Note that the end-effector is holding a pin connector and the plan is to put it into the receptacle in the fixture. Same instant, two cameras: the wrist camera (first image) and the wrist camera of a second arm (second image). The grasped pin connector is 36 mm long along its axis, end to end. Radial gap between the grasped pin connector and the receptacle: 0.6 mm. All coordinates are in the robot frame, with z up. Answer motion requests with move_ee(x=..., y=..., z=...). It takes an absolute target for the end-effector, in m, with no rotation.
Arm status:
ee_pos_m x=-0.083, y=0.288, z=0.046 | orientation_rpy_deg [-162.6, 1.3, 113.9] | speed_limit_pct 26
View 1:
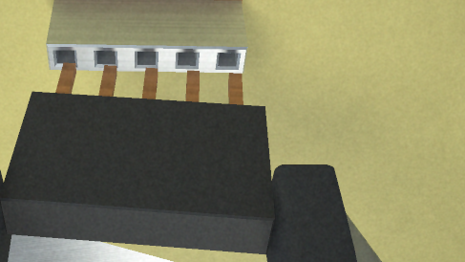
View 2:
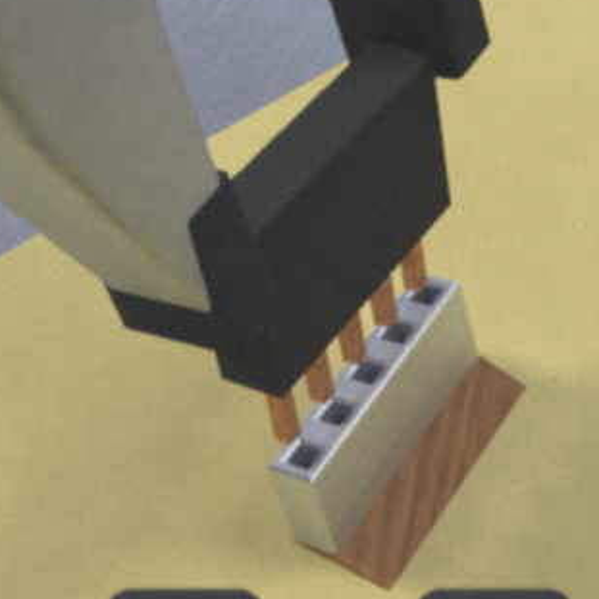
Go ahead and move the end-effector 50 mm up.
move_ee(x=-0.083, y=0.288, z=0.096)

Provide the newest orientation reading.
[-162.6, 1.3, 113.9]
